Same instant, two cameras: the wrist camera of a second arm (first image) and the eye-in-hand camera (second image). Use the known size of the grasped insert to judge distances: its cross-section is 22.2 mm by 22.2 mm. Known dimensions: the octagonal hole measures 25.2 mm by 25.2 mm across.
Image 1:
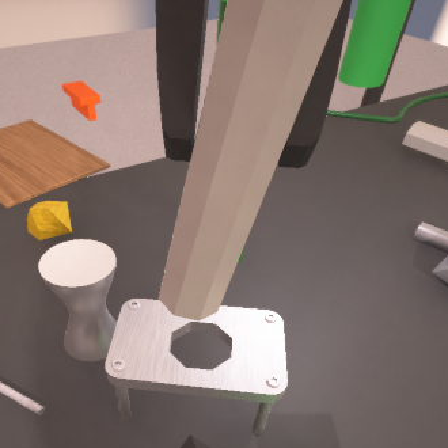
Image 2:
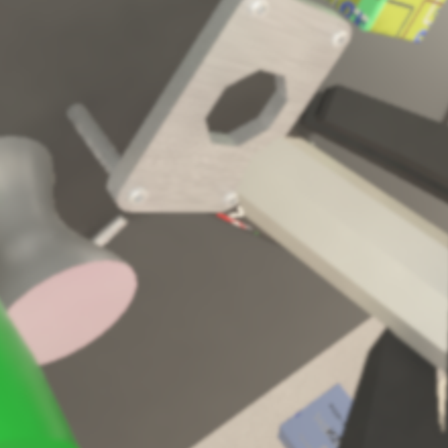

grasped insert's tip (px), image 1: [189, 297]
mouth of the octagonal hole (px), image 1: [201, 344]
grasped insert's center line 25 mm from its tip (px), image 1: [206, 243]
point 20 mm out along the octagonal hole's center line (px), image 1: [204, 309]
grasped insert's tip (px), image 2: [273, 176]
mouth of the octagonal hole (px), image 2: [248, 109]
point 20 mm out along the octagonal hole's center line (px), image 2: [290, 153]
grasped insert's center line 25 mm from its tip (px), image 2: [342, 225]
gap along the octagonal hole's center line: 22.2 mm
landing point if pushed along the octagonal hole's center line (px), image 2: [228, 125]
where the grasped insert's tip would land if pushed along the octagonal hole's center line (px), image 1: [187, 336]
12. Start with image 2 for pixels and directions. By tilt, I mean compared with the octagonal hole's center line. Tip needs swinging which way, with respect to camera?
Toward the camera.
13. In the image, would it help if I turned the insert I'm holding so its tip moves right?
Yes
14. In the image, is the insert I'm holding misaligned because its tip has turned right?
No
